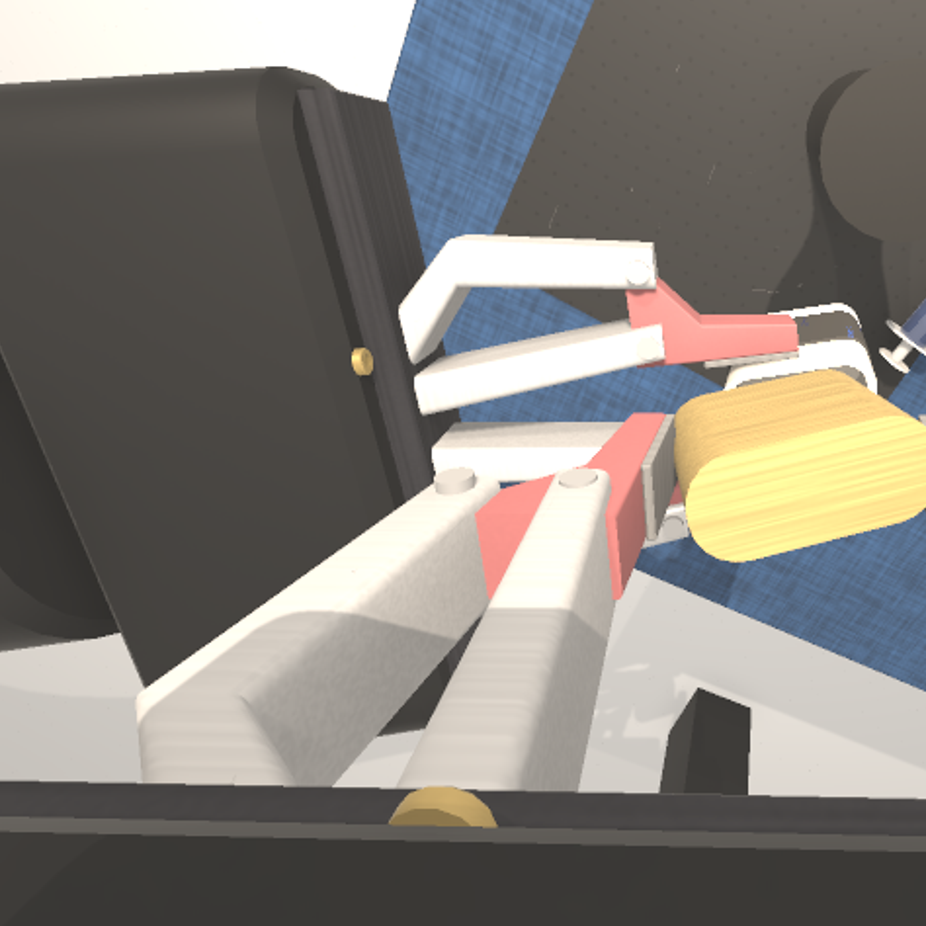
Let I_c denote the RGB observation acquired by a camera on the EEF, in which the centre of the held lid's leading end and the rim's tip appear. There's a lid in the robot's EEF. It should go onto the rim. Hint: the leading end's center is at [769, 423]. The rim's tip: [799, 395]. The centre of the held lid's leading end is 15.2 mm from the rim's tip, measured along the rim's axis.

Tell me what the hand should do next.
Tilt the lid's rear end 14° to the left and 6° away from the viewer, pivoting on its leading end. Shift the lid 6 mm to the right. Then guide it straight on.
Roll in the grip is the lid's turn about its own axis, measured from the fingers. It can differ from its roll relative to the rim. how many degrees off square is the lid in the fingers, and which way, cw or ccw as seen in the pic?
9° ccw
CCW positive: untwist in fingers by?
-9°
